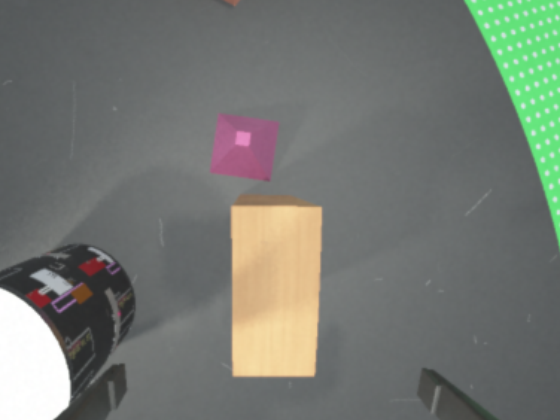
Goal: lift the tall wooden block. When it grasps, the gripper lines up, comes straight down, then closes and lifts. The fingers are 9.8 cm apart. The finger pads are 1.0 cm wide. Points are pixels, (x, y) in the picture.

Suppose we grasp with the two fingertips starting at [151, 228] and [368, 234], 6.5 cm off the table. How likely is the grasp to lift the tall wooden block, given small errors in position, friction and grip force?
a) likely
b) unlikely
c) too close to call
a
